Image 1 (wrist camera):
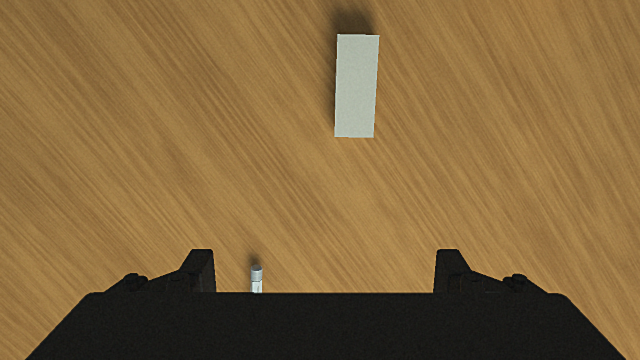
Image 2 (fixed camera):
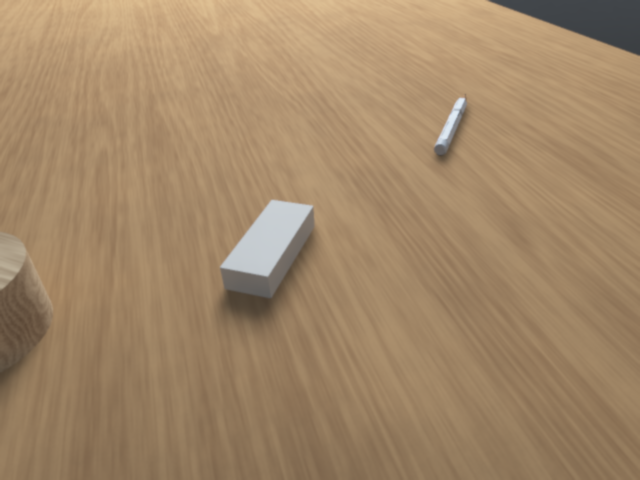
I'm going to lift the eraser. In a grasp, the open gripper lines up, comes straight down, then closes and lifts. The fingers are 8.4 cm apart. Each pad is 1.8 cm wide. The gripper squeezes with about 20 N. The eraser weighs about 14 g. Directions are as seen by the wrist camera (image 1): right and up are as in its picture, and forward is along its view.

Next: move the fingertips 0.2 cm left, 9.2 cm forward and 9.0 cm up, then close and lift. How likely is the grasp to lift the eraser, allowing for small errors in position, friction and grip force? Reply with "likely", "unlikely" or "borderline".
likely
